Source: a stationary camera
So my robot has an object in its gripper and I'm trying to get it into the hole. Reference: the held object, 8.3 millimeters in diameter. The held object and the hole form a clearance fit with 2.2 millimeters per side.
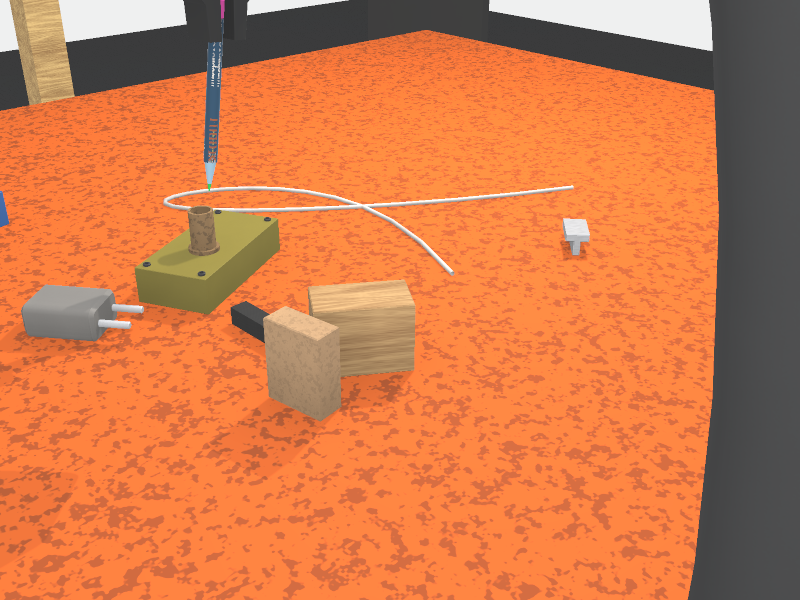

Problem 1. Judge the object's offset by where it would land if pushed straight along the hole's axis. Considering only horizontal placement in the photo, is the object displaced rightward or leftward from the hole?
It's displaced rightward.

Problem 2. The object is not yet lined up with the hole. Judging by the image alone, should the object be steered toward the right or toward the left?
Toward the left

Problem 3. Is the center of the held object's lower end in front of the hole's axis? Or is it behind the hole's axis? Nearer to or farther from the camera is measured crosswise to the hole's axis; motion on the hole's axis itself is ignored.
In front

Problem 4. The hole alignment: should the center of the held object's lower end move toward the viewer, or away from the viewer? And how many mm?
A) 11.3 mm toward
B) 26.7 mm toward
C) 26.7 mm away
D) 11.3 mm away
D
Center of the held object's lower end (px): [209, 190]
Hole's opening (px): [200, 210]
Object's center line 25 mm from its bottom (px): [210, 150]
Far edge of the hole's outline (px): [199, 206]
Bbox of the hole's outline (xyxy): [190, 206, 210, 213]
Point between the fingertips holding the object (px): [217, 38]
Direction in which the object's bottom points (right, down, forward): [-0.12, 0.92, 0.36]
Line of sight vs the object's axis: 74 deg
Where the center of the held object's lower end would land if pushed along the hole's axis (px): [211, 216]
